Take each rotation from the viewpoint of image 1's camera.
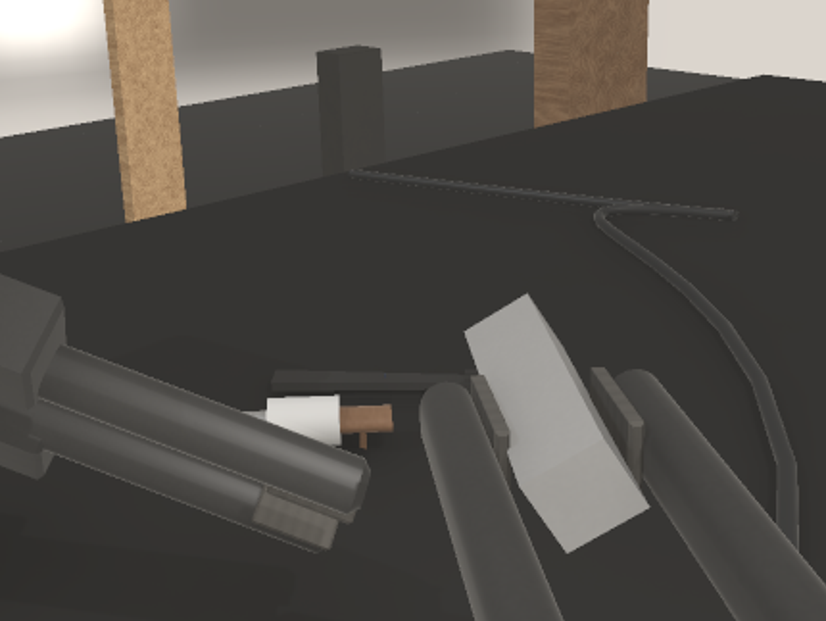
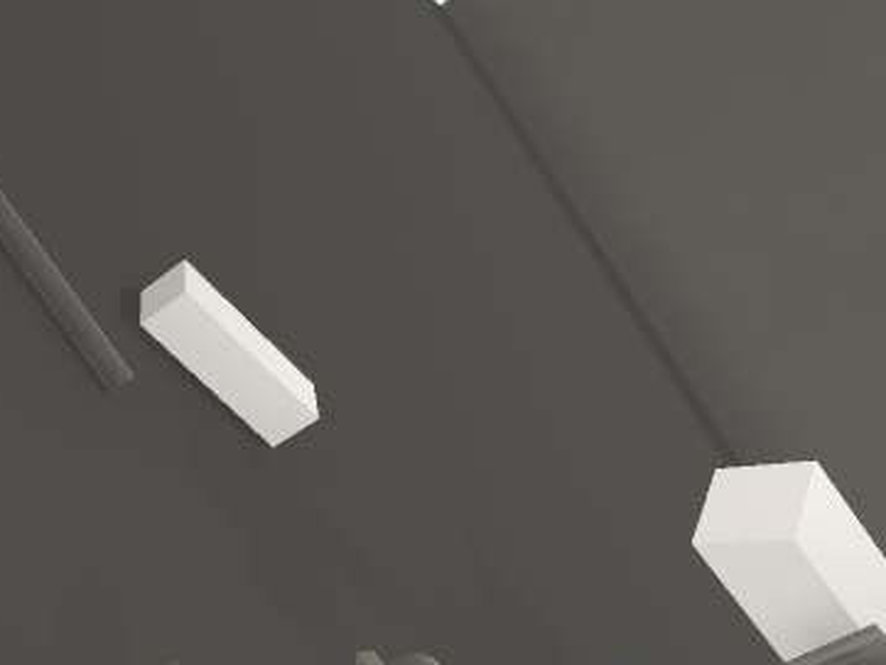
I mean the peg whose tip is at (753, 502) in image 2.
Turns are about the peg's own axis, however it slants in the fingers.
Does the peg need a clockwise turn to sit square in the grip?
yes

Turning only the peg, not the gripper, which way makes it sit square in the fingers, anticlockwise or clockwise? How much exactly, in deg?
clockwise, 31°
